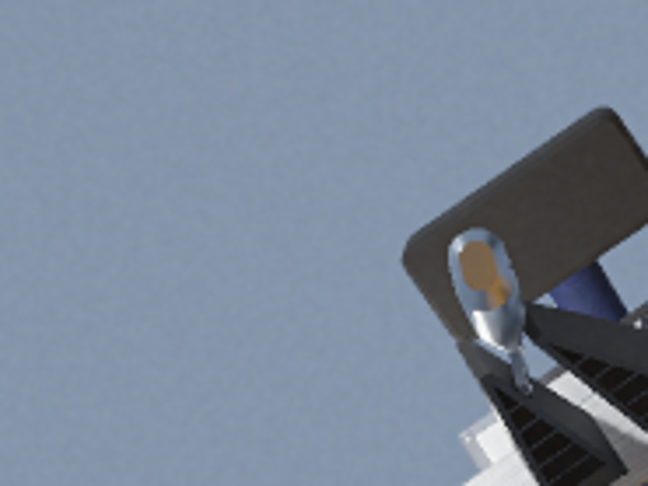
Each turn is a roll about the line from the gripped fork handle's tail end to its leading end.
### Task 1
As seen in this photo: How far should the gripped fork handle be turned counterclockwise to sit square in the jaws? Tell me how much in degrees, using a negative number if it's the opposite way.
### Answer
20.5
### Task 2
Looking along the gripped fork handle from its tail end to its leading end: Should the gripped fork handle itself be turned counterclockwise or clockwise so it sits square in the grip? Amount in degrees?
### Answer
20.5 degrees clockwise
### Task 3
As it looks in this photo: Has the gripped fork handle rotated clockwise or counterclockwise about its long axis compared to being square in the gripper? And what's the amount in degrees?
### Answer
20.5 degrees clockwise
